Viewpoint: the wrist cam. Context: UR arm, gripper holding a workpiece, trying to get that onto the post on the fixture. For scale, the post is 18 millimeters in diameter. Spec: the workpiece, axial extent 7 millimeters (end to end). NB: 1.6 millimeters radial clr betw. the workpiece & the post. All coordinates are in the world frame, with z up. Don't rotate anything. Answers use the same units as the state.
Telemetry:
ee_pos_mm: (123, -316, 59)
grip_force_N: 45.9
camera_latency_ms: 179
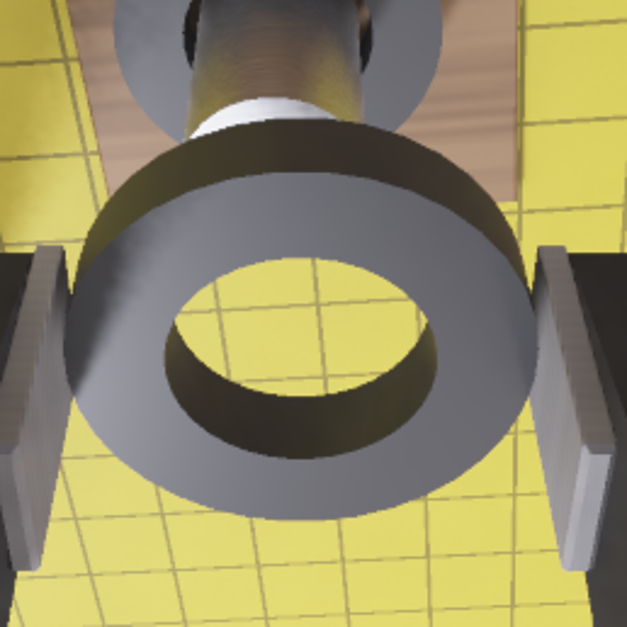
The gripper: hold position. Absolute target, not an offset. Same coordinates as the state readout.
(123, -316, 59)

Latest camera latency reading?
179 ms

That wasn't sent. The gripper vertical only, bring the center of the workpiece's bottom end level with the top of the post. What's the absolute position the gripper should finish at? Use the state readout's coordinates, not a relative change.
(123, -316, 38)
